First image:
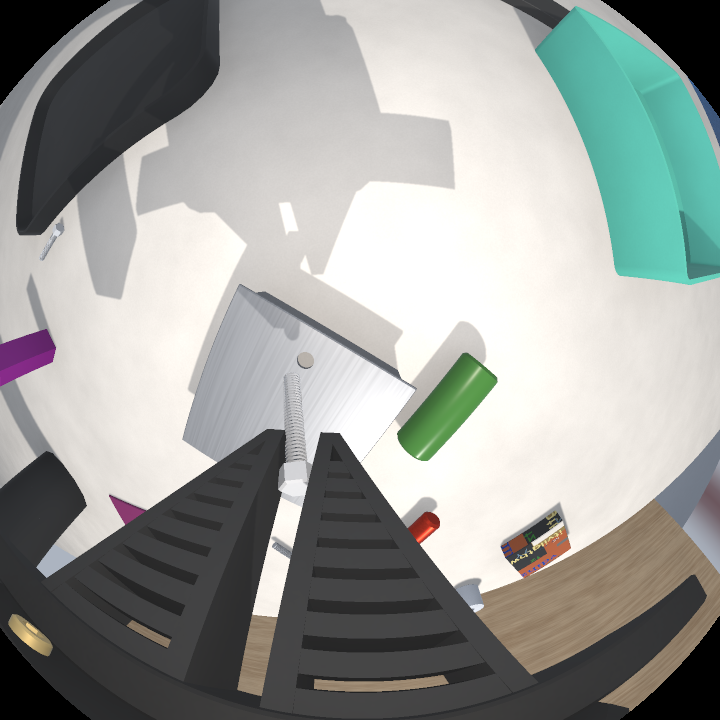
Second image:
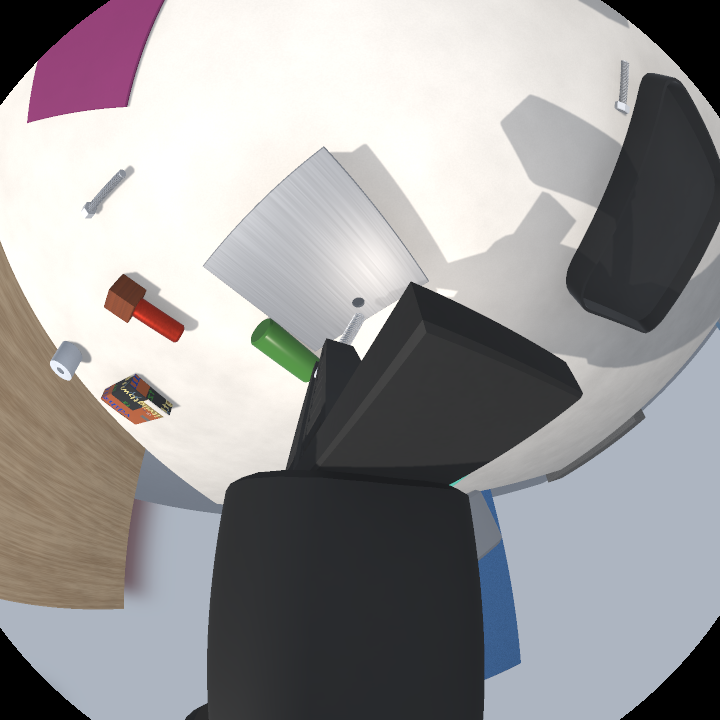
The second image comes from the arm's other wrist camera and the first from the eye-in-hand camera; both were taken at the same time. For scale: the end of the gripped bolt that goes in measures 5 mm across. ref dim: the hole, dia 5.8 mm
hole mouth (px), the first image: (305,360)
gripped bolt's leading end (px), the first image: (291,377)
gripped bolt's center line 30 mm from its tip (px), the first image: (297,472)
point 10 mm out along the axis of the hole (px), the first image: (299,370)
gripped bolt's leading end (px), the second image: (359,317)
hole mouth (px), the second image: (358,302)
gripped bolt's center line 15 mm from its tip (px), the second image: (345,341)
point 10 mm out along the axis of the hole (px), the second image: (360,316)
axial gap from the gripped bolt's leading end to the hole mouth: 13 mm
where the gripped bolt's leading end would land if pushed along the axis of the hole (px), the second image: (357,299)
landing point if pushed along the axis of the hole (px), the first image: (300,364)
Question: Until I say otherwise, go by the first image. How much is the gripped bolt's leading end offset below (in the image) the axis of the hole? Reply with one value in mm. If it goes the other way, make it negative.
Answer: 1
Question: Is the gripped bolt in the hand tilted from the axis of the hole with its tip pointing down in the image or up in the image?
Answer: up
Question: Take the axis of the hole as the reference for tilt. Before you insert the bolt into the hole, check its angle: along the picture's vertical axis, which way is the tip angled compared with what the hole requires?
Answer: Up
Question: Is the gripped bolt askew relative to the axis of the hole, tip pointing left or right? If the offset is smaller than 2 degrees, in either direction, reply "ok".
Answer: left
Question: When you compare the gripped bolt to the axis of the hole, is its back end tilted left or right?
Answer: right
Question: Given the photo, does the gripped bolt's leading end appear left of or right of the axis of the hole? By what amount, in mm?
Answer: left, 2 mm
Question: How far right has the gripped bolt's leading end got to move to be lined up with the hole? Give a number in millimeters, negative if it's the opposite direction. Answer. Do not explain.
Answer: 2
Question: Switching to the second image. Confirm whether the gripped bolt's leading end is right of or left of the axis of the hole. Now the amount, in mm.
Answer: 0 mm
